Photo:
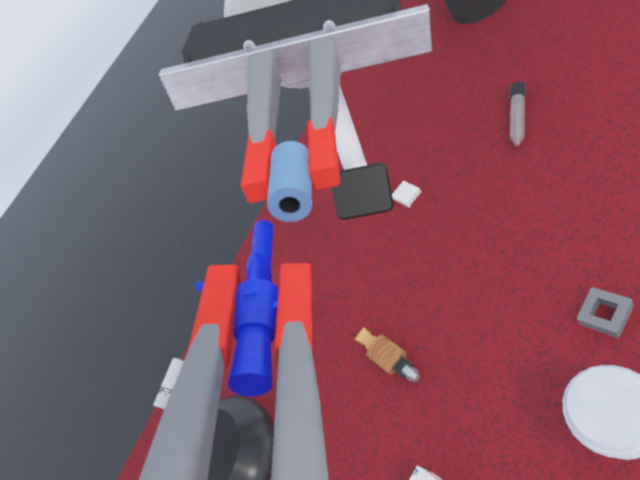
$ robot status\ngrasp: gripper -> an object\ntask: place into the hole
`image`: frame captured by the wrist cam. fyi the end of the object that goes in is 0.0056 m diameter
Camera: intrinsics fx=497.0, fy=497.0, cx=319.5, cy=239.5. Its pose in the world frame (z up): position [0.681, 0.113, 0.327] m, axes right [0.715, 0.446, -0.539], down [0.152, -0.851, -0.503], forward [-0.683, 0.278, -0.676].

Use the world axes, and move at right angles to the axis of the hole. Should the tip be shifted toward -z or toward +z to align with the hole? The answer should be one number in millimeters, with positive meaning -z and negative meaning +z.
-2

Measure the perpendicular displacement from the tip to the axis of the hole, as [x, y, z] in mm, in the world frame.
[8.3, 7.0, 2.3]

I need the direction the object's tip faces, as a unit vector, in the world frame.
[-0.62, 0.78, -0.13]

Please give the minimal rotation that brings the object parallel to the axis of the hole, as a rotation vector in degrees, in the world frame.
[0, 0, 0]

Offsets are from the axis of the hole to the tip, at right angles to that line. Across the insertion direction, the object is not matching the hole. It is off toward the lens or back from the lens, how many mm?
Back from the lens, 9 mm.

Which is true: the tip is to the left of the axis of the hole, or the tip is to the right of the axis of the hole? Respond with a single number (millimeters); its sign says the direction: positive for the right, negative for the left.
-7

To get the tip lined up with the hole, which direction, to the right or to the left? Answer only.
Right
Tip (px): (264, 226)
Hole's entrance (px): (289, 205)
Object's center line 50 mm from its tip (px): (250, 380)
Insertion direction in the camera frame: [-0.02, -0.69, 0.73]
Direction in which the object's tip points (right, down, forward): [-0.02, -0.69, 0.73]
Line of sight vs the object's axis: 42 degrees

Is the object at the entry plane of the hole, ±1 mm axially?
Yes
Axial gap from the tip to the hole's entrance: 0 mm
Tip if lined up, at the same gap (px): (289, 205)
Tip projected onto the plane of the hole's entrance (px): (264, 226)
